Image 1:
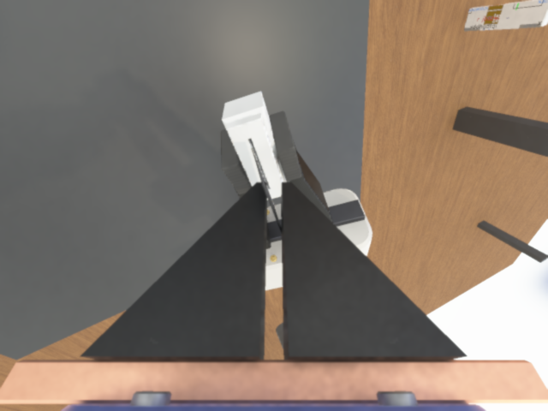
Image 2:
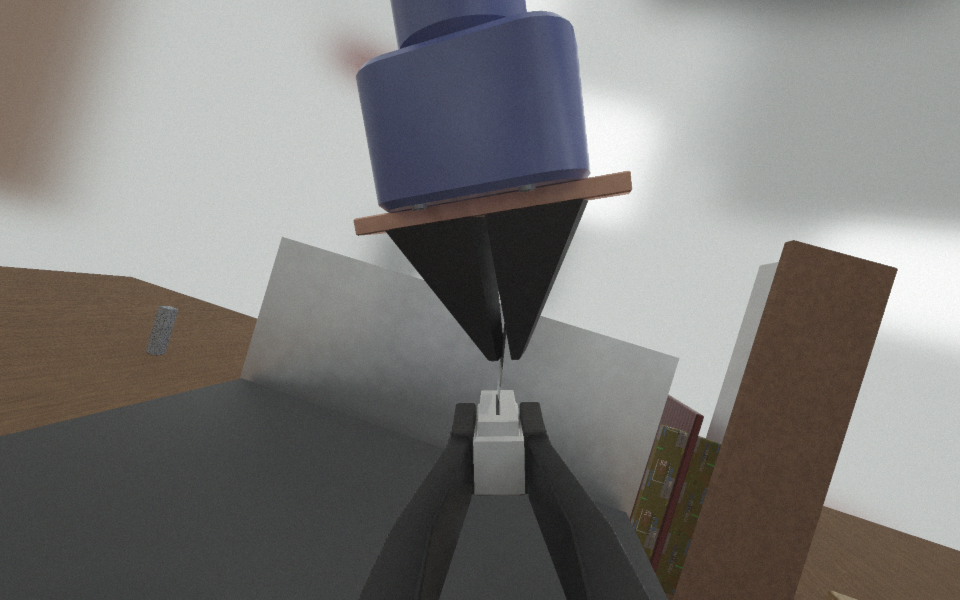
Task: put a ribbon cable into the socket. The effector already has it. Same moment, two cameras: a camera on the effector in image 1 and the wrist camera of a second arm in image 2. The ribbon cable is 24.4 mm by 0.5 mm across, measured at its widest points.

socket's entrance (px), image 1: (260, 166)
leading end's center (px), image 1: (261, 172)
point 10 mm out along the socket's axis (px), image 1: (261, 181)
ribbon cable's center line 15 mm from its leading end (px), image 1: (267, 192)
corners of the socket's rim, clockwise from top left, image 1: (247, 139), (251, 138), (270, 189), (267, 190)
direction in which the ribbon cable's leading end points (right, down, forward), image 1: [-0.19, -0.57, 0.80]
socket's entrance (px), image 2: (497, 403)
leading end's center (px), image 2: (498, 393)
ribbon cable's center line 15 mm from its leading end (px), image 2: (502, 350)
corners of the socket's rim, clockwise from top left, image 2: (495, 393), (498, 393), (499, 414), (496, 414)
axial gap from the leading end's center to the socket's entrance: 3.8 mm
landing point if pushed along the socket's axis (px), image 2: (498, 403)
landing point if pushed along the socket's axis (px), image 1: (261, 166)

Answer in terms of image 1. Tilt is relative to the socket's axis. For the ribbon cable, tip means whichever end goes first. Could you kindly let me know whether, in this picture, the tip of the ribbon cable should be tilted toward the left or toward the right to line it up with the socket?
The tip should be tilted toward the right.

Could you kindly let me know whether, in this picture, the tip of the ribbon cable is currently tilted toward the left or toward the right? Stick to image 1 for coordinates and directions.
The tip is tilted toward the left.

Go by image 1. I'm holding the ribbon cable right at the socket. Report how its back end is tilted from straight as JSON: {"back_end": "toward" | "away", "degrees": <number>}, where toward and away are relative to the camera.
{"back_end": "toward", "degrees": 8}

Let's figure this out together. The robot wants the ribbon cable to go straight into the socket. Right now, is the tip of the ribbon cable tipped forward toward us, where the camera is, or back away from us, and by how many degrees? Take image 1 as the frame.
Back away from us, 8 degrees.

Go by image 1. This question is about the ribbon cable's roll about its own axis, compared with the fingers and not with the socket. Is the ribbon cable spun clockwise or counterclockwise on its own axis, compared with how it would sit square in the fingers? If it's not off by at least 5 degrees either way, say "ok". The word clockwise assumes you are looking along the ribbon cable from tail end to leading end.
counterclockwise

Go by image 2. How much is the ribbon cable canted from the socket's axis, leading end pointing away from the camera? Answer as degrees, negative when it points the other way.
-6

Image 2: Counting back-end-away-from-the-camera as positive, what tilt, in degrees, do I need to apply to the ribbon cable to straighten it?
-6 degrees
